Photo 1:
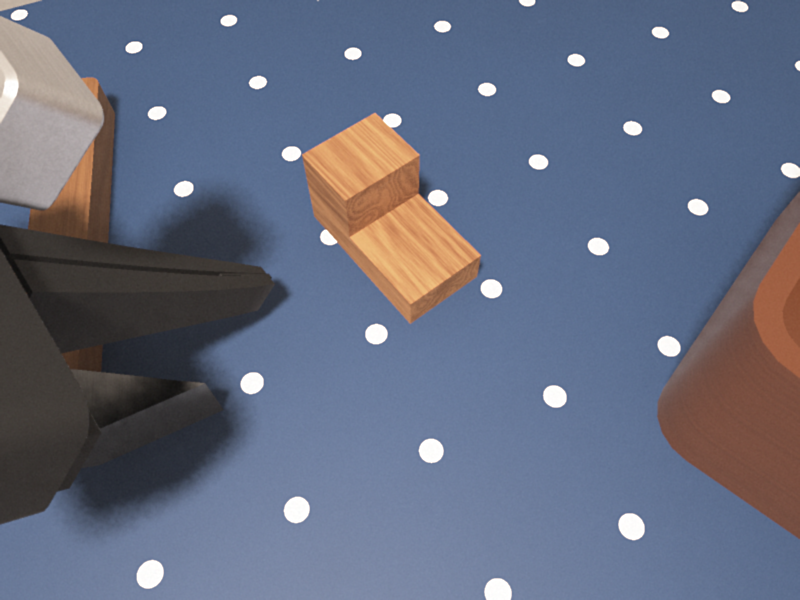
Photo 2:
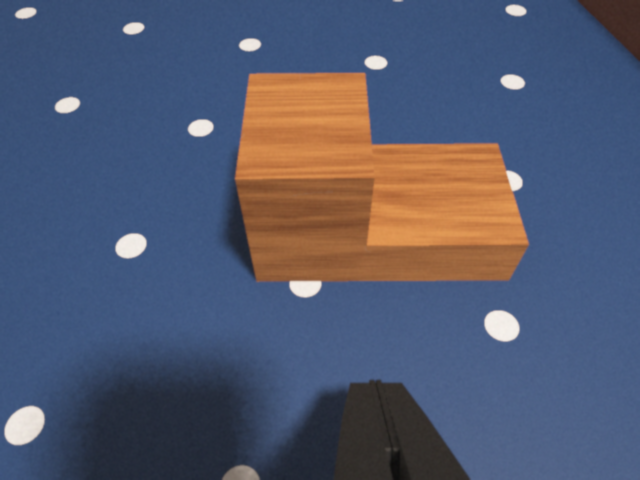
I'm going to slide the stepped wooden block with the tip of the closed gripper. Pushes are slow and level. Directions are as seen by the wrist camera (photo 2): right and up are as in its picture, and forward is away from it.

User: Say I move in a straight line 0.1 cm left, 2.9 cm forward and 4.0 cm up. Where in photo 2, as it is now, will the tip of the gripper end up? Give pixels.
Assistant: [358, 219]

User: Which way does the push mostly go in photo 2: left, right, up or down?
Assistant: up

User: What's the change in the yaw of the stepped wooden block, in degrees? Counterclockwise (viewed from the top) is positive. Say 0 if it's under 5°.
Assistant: 0

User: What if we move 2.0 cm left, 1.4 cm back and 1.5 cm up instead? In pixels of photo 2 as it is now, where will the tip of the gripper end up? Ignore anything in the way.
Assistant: [265, 350]

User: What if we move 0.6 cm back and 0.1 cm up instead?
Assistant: [378, 416]

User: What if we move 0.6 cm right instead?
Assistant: [405, 412]

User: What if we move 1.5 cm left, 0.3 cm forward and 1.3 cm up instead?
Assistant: [300, 344]
